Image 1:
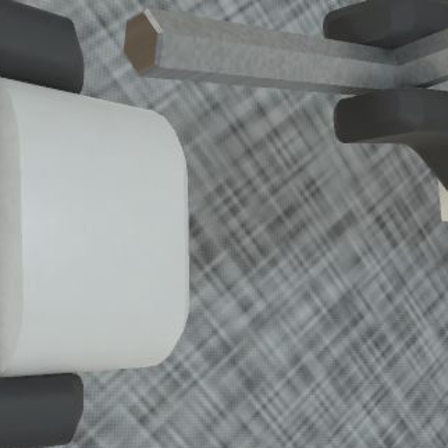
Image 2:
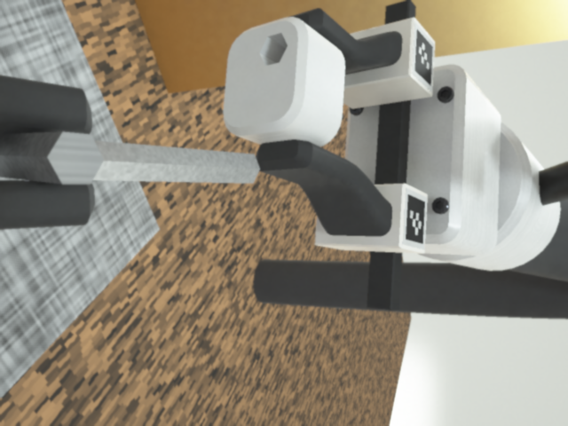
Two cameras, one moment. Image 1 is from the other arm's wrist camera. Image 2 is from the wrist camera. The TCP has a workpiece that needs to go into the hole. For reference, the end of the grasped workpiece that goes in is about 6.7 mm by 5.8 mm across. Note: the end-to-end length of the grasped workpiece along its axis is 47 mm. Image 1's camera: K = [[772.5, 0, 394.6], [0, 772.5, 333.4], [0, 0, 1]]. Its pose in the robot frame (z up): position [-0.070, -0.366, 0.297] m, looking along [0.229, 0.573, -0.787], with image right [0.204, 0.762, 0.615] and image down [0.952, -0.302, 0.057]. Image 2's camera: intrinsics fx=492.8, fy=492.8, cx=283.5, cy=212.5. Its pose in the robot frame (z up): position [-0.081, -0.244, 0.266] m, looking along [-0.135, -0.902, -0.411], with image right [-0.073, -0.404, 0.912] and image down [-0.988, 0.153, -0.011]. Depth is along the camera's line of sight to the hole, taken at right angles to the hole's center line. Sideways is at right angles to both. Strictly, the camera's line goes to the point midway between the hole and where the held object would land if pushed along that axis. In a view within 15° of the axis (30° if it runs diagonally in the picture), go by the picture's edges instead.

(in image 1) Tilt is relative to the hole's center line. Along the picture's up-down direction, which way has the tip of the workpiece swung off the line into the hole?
Downward
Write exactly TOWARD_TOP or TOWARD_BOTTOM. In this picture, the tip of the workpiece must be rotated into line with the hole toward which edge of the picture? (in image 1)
TOWARD_TOP
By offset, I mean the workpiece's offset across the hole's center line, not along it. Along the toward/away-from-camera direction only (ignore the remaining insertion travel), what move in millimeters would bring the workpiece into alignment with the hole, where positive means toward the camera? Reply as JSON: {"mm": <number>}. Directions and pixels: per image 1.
{"mm": 7.9}
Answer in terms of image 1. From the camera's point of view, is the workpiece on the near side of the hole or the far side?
The far side.
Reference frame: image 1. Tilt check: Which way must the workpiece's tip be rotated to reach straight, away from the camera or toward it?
The tip must be rotated 5° away from the camera.
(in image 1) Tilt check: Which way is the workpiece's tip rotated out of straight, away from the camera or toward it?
The tip is rotated 5° toward the camera.
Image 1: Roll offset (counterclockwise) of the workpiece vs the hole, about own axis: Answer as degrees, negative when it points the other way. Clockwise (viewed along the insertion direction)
-6
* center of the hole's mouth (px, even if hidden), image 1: [151, 291]
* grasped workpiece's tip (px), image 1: [140, 42]
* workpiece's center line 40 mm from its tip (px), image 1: [378, 73]
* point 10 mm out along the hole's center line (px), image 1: [232, 292]
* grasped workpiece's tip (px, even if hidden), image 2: [249, 168]
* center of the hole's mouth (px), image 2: [273, 49]
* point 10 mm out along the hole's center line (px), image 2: [240, 28]
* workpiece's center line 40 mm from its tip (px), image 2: [48, 158]
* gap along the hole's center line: 1.1 mm
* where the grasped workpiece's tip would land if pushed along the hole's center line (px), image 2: [252, 169]
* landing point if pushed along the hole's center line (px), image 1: [130, 39]
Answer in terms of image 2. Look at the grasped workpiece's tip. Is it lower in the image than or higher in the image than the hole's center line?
lower
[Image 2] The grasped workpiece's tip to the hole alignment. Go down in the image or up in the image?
up
